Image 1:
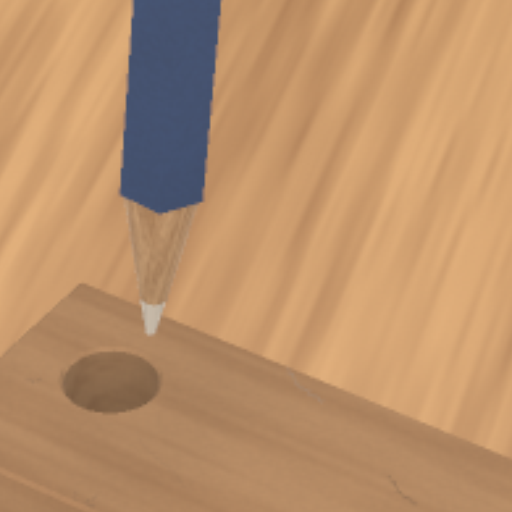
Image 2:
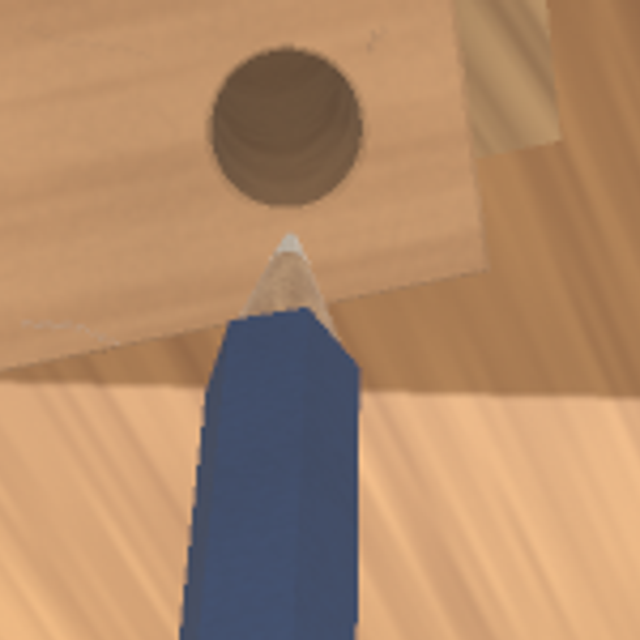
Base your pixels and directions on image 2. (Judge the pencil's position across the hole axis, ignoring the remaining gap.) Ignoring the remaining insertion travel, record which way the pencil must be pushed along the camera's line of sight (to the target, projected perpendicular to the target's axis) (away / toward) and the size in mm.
Toward, 6.0 mm
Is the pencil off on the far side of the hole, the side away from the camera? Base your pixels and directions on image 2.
Yes
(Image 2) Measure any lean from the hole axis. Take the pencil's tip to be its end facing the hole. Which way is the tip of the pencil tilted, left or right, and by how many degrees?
Right, 6 degrees
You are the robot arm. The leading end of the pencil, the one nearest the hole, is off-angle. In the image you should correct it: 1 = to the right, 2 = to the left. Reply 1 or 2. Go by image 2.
2
